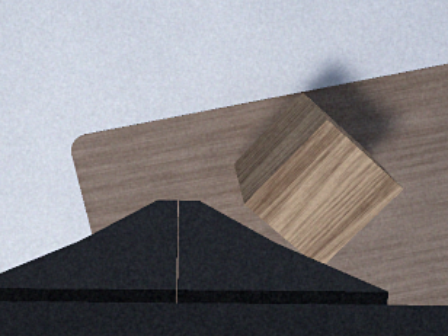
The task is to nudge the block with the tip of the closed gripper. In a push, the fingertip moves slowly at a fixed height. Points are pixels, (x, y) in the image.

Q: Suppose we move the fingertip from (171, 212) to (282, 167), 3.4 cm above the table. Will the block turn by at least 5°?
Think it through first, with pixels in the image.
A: In the image, it goes mostly right.
The center of mass is at (311, 175). Projected to the push's height, it's at (313, 179).
The push's line passes above the center of mass.
Pushing right, above the center of mass, turns it clockwise.
Answer: Yes
